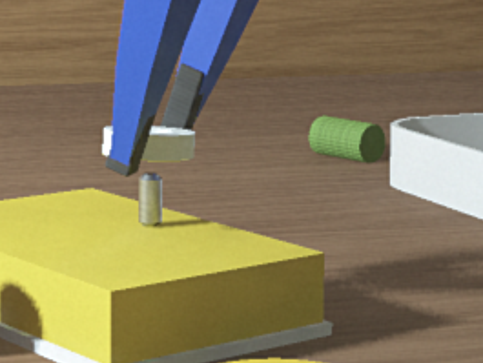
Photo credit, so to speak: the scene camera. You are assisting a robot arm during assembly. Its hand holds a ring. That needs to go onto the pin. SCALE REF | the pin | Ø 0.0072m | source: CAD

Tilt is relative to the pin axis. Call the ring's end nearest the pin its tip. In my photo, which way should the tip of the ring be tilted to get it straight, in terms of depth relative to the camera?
Away from the camera
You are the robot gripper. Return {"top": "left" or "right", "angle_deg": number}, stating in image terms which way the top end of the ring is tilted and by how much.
{"top": "right", "angle_deg": 2}
